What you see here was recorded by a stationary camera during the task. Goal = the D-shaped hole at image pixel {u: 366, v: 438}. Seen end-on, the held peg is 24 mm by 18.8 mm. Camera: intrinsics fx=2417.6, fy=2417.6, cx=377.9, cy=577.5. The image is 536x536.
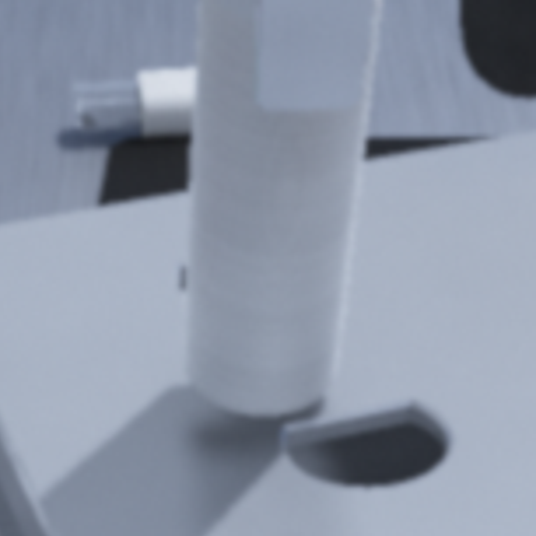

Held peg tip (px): (260, 358)
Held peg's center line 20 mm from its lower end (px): (268, 262)
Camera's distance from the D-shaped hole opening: 36.5 cm
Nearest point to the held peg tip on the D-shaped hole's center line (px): (366, 403)
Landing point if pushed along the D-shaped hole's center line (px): (261, 393)
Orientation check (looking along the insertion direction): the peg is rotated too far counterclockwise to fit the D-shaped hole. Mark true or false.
False
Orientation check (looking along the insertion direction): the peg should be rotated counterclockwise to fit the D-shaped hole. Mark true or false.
True
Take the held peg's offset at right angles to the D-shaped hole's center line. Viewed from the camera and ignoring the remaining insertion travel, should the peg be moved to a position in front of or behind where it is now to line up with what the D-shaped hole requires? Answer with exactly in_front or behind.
in_front
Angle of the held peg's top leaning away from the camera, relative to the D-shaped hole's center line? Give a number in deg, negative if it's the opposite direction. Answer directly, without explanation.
-13.8
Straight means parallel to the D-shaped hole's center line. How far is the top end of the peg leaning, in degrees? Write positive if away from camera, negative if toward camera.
-13.8°
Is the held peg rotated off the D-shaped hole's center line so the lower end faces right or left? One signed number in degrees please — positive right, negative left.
-5.0
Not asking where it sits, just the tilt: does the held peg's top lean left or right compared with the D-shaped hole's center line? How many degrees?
5.0° right
